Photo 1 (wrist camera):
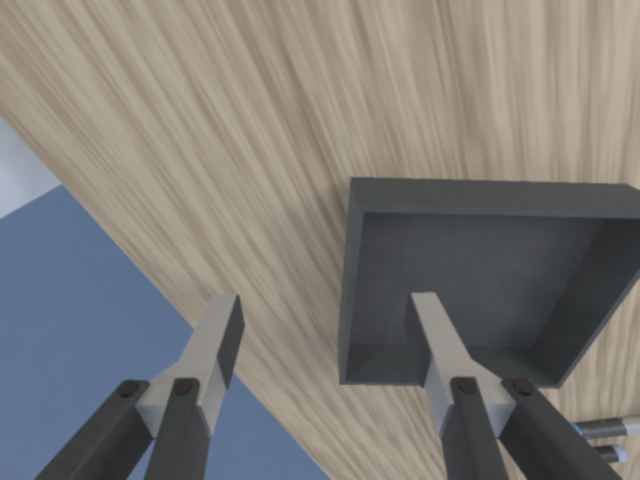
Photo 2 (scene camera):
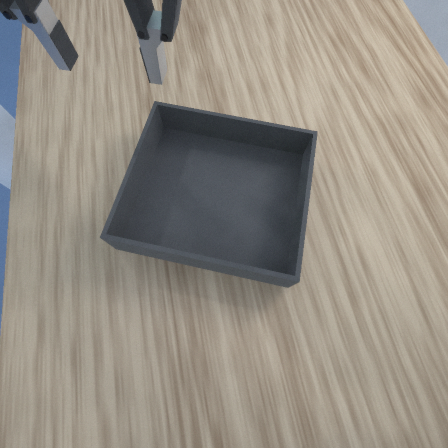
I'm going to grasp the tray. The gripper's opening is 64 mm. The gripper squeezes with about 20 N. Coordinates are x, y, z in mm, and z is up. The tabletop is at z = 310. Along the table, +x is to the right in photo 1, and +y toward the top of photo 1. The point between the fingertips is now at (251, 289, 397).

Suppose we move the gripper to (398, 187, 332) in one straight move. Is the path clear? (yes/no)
no

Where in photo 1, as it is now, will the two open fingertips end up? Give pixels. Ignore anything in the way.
(478, 347) and (566, 347)

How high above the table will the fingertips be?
22 mm

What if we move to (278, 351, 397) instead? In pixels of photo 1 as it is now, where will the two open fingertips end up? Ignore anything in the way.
(308, 155) and (530, 153)

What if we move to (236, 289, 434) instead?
(166, 401) and (383, 400)

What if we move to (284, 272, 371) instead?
(324, 297) and (455, 296)

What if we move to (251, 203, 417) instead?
(257, 468) and (389, 467)
